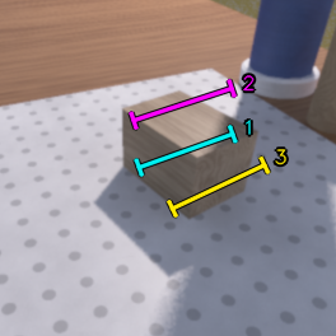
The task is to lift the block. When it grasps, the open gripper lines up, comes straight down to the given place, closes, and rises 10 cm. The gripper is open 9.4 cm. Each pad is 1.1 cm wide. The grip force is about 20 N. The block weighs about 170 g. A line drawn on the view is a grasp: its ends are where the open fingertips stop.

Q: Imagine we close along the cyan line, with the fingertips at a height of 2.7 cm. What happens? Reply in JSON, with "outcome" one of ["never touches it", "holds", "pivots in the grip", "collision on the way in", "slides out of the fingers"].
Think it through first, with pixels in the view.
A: Open fingertips: [139, 167] and [232, 134]
Way in: clear.
The fingers overlap it by 2.7 cm from their tips.
Width at the pads: 6.0 cm
Once gripped, the pads press on it head-on.
Weight: about 170 g
Center of mass: [183, 150], 0.2 cm horizontally from the middle of where it's gripped
The pads can hold that.
Answer: {"outcome": "holds"}
